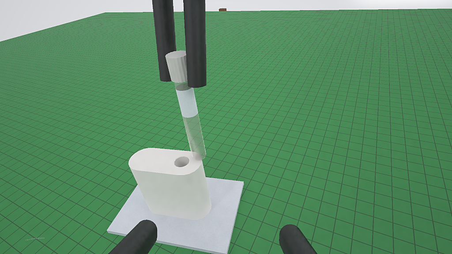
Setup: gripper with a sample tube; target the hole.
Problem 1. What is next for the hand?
Move the sample tube 13.0 mm to the left. Then push it straight in.
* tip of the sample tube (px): (199, 156)
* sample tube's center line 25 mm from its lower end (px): (193, 128)
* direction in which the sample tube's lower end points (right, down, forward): [0.10, 0.80, 0.59]
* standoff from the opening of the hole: 0.7 mm
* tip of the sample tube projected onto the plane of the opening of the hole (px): (199, 156)
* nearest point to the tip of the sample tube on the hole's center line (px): (181, 160)
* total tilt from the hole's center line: 0°
